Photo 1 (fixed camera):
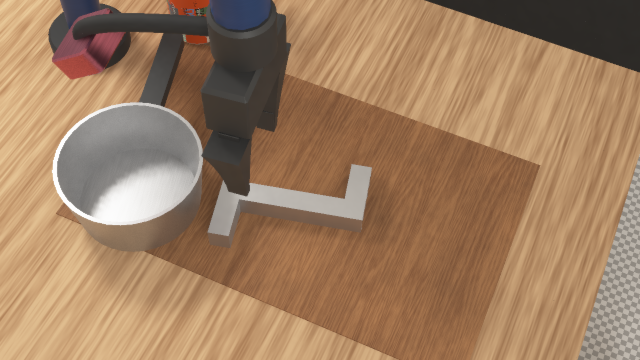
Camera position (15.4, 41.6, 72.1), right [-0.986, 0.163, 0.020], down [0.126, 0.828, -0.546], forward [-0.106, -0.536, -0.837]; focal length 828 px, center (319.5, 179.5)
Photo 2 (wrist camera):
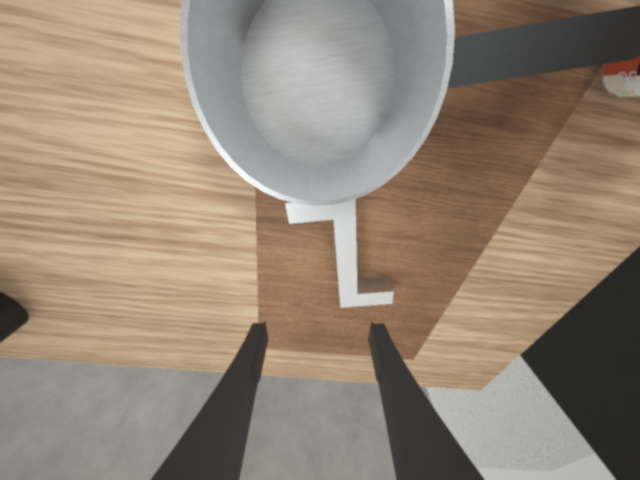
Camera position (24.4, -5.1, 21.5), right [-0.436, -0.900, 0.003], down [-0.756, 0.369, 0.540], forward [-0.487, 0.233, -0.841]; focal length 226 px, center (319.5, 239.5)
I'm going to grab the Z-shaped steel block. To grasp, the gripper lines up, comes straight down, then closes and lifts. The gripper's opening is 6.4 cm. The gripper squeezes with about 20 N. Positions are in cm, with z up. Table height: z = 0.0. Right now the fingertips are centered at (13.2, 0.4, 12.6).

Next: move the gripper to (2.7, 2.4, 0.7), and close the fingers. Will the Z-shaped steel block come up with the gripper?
No
